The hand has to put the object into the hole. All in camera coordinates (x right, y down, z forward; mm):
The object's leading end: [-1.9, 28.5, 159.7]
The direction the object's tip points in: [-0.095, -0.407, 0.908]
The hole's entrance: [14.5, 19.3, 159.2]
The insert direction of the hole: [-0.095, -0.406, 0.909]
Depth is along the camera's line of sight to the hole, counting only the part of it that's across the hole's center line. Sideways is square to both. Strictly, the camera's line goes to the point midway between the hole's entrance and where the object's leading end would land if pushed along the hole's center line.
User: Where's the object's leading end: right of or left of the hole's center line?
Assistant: Left

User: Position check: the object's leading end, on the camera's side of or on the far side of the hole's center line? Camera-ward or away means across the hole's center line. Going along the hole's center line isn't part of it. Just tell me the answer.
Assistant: Far side

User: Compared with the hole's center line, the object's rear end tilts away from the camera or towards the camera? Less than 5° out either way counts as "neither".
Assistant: neither
